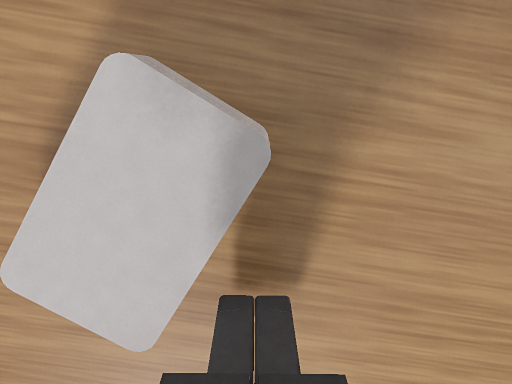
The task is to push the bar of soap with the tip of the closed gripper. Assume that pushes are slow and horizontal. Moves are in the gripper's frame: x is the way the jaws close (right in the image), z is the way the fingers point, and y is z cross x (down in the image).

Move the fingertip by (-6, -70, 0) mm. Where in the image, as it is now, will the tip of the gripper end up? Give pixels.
(237, 130)

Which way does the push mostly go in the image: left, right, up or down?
up

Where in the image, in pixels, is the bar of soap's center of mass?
(140, 204)

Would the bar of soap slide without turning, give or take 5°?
No.
